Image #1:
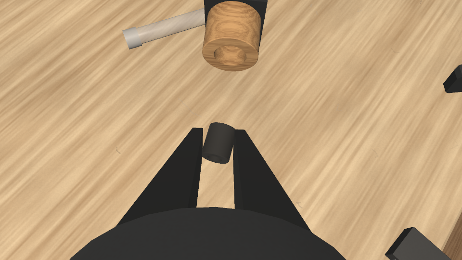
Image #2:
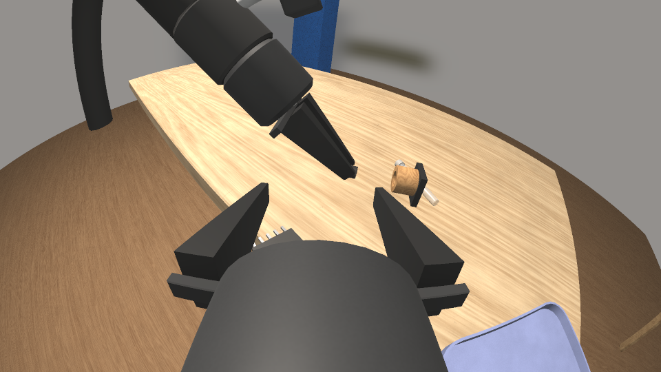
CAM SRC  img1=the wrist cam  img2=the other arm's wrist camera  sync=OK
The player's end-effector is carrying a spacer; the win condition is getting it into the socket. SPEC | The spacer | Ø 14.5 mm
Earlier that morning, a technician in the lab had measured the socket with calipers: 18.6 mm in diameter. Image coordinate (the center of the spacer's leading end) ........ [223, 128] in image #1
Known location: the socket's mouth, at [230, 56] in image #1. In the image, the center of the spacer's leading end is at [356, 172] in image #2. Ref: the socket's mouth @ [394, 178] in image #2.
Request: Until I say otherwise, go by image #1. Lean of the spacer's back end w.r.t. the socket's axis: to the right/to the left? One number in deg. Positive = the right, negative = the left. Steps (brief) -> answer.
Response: Leading end at [223, 128]
10 mm back along its center line: [218, 146]
If it were straight, that would be at [221, 146]
The difference has a component of 3.0 px to the left
At about 1.98 px/mm, that's 3.0 / 1.98 = 1.5 mm
Its back end leans asin(1.5 / 10) = 9° that way, so its leading end points to the right
Answer: -9
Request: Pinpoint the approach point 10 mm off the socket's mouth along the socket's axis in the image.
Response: [228, 71]
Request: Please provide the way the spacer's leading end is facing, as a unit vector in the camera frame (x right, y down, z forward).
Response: [0.25, -0.90, 0.37]
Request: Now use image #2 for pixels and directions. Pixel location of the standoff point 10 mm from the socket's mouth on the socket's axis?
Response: [385, 177]
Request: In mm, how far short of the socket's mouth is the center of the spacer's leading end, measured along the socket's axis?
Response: 44.5 mm
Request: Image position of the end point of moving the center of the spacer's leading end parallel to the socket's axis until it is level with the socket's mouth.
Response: [394, 179]
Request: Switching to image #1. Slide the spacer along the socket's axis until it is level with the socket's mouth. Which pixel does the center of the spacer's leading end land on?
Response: [231, 57]
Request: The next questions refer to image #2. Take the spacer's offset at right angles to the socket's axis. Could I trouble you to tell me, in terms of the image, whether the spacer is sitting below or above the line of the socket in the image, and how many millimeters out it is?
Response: Below, 1.3 mm
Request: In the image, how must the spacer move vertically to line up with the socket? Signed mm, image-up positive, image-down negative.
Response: +1.3 mm
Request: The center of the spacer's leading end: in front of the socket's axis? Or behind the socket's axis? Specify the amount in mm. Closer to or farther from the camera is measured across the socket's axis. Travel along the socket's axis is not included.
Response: in front, 0.1 mm
